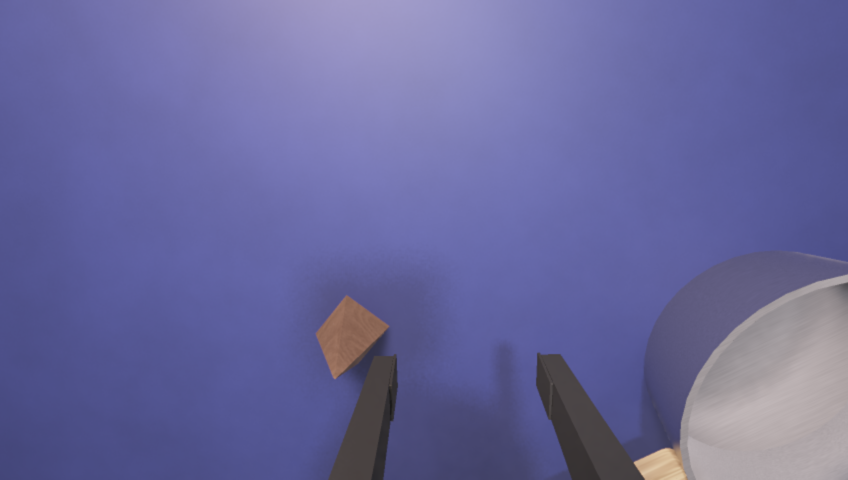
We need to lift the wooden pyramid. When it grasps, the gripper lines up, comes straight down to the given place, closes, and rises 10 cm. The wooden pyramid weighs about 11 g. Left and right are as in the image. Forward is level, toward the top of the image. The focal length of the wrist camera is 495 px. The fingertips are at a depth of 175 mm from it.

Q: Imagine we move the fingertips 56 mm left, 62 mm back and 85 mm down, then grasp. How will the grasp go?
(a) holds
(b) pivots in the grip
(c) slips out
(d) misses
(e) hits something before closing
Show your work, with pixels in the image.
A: Open fingertips: (308, 391) and (396, 390)
Their height above the table: 24 mm
Way in: clear.
Between the pads: nothing. They close 7 mm to the side of it.
Answer: d

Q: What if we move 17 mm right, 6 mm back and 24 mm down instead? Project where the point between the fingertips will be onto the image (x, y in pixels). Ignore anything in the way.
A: (506, 353)

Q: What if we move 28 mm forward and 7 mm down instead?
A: (467, 287)

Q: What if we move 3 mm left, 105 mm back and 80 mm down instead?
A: (448, 464)

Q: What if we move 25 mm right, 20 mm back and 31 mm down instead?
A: (520, 375)
